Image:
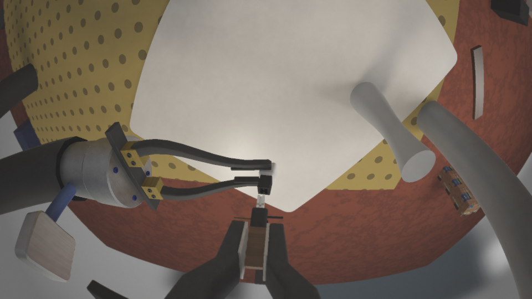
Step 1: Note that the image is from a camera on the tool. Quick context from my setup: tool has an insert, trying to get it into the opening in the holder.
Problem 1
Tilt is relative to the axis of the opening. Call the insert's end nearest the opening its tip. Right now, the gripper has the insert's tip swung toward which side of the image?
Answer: Left
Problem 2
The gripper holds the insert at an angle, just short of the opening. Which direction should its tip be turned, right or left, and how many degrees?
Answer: Right, 6 degrees
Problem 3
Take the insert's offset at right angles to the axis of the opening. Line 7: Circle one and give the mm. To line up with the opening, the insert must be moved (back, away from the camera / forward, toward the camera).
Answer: Back, away from the camera, 2 mm
